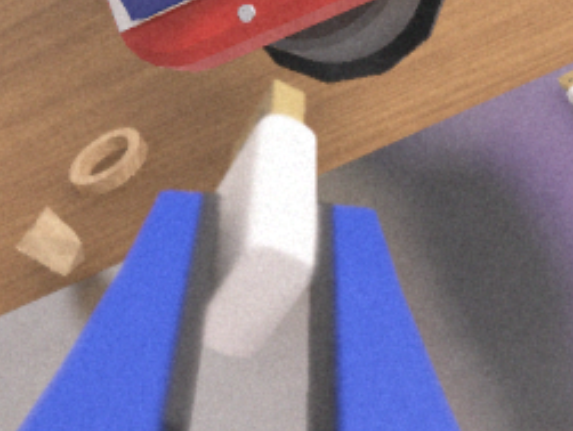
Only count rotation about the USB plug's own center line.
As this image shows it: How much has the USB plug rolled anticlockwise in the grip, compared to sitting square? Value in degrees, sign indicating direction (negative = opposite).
-24
